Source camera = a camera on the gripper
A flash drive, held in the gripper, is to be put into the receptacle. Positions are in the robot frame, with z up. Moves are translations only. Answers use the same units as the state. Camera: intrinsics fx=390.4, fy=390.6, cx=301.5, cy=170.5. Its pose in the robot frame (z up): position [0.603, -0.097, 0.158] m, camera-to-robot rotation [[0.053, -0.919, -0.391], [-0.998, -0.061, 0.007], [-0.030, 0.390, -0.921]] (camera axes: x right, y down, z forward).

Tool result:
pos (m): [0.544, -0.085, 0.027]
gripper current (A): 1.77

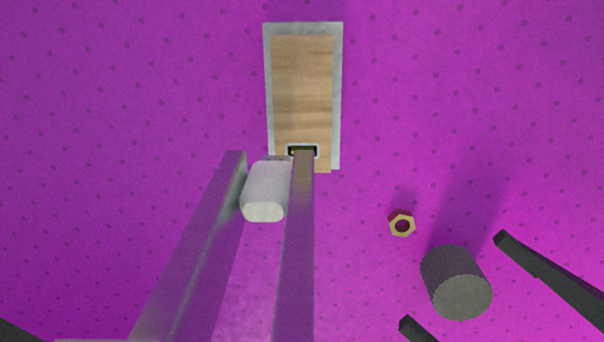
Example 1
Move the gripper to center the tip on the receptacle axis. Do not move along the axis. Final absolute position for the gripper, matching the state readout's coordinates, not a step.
[0.546, -0.096, 0.027]
